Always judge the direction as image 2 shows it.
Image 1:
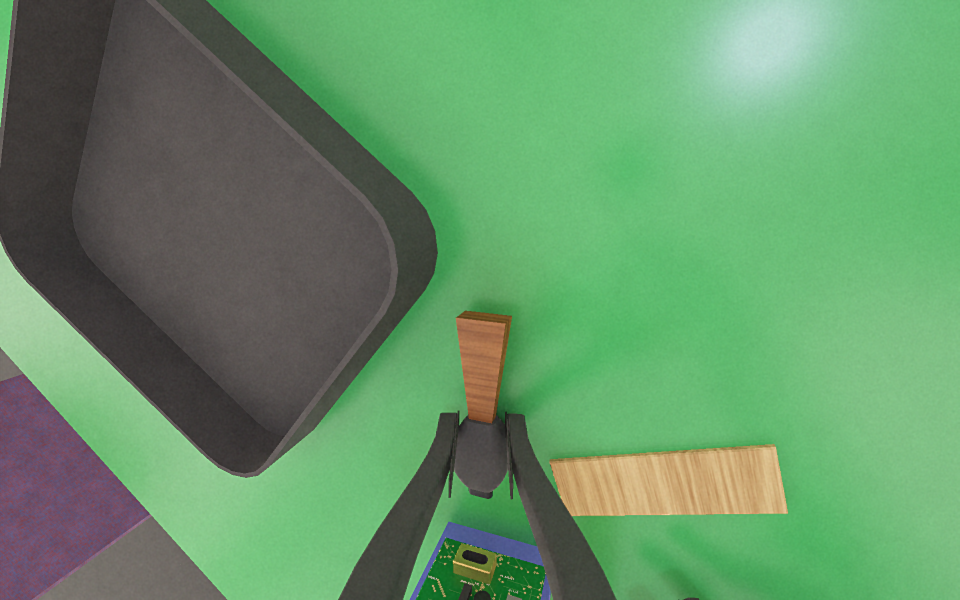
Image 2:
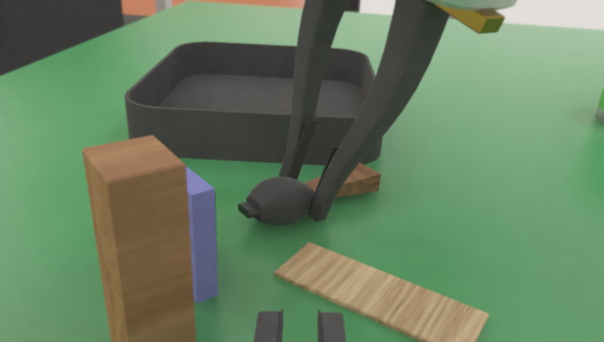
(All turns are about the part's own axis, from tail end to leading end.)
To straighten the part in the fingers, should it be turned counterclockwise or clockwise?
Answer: Clockwise

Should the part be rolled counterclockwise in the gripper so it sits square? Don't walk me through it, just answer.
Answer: No
